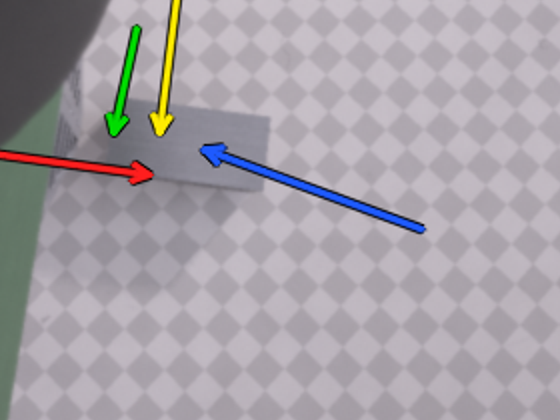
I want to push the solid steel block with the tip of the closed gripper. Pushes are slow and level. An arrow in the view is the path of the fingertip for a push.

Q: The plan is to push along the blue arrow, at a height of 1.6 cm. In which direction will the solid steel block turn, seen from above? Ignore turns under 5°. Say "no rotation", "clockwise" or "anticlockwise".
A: no rotation
